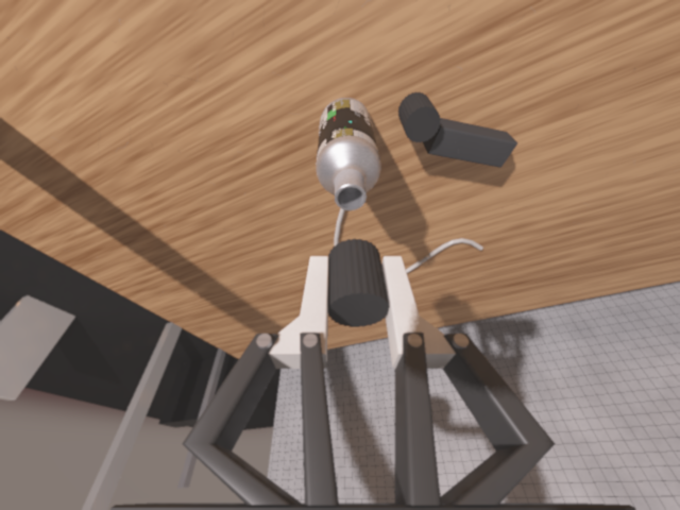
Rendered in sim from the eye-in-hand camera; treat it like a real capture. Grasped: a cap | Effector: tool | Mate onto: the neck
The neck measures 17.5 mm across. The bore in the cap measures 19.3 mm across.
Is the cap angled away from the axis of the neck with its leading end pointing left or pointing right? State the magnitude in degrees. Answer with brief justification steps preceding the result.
Leading end at (353, 257)
20 mm back along its center line: (357, 293)
If it were straight, that would be at (356, 294)
The difference has a component of 0.8 px right
At about 2.44 px/mm, that's 0.8 / 2.44 = 0.3 mm
Its back end leans asin(0.3 / 20) = 1° that way, so its leading end points left
Final answer: left, 1°
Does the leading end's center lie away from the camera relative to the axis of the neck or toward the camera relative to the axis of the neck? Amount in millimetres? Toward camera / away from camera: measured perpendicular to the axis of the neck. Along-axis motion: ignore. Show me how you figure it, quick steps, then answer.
Leading end at (353, 257), neck at (350, 198)
Gap along the axis ≈ 39.7 mm
Pushed straight on, it lands at (350, 205)
Its miss has a component of 6.6 px away from the camera
Scale that way ≈ 1.48 px/mm
Offset = 6.6 / 1.48 = 4.5 mm
Final answer: away, 4.5 mm
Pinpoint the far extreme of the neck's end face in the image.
(351, 211)
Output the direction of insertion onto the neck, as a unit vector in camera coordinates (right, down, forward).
[-0.01, -0.74, 0.67]
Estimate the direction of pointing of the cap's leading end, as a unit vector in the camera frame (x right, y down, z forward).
[-0.02, -0.72, 0.70]
